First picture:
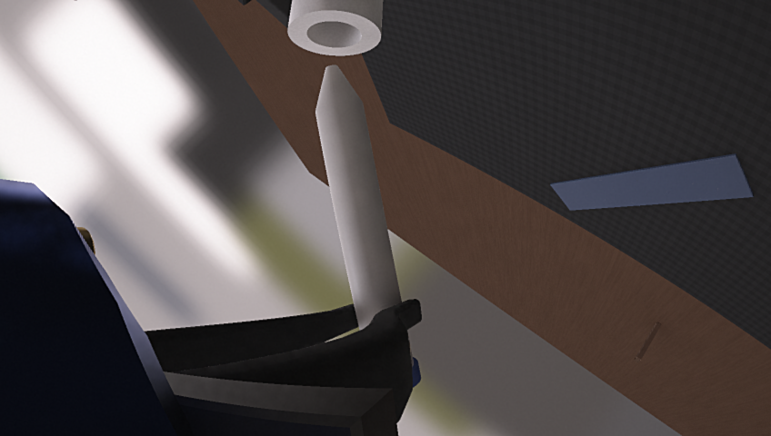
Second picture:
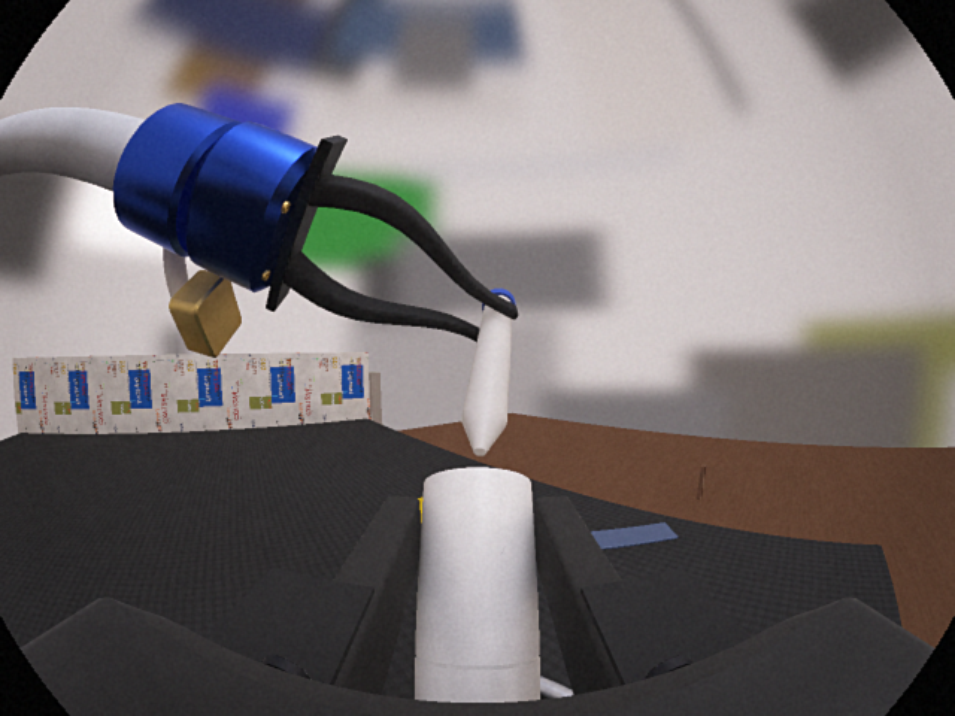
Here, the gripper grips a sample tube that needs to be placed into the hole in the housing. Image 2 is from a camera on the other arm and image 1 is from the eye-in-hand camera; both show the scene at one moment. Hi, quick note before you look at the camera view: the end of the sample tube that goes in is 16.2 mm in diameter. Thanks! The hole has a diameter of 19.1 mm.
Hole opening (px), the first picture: (334,35)
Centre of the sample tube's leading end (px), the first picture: (331,67)
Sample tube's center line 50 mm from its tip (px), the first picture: (359,211)
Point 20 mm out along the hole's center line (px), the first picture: (329,87)
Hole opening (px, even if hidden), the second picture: (477,487)
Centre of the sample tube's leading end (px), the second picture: (479,452)
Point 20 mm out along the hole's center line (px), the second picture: (477,430)
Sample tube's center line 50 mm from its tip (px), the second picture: (491,363)
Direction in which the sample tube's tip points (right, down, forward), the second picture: [-0.11, 0.56, -0.82]
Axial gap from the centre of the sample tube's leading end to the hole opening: 12.2 mm
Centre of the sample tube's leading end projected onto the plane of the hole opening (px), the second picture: (479,487)
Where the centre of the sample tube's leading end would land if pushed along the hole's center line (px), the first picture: (334,36)
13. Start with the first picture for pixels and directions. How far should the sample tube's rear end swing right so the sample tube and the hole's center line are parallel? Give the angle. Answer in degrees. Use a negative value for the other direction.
-15
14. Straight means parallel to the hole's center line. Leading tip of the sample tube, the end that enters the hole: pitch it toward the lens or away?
Away
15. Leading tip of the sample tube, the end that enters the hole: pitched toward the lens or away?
Toward the lens
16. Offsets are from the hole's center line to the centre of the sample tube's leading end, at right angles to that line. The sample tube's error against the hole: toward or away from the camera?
Away
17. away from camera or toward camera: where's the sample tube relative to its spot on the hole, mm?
away from camera, 0.8 mm
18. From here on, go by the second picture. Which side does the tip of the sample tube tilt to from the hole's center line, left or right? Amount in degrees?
Left, 6°
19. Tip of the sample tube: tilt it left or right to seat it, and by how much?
Right by 6°
